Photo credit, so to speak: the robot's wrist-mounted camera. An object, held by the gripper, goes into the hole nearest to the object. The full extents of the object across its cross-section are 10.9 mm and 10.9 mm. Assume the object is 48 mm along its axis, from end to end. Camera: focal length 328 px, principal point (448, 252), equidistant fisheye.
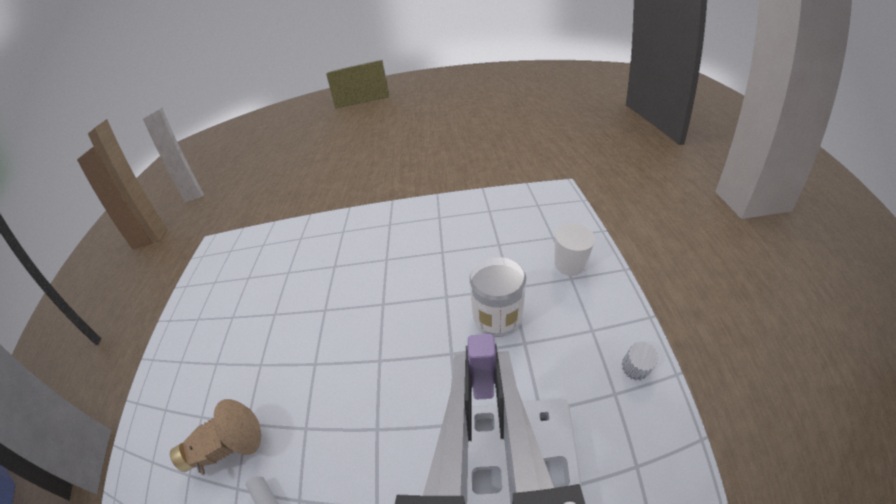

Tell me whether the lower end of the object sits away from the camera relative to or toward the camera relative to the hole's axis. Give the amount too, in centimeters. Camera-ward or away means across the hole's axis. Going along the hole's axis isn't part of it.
away, 0.90 cm
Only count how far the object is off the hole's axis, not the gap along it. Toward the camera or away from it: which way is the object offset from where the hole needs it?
Away
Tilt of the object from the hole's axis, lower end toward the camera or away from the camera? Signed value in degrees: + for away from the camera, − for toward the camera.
0
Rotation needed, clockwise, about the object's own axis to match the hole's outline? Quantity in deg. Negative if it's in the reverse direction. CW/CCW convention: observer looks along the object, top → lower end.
0
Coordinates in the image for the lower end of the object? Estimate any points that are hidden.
(483, 390)
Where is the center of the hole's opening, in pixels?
(484, 422)
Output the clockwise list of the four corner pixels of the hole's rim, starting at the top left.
(474, 413), (493, 412), (494, 430), (474, 431)
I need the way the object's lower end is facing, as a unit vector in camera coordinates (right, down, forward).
[0.11, 0.72, 0.69]
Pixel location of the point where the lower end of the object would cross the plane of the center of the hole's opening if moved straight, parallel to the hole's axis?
(484, 408)
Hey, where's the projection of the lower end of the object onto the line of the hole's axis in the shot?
(483, 406)
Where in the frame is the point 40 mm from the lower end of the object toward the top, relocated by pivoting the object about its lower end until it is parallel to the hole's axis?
(481, 354)
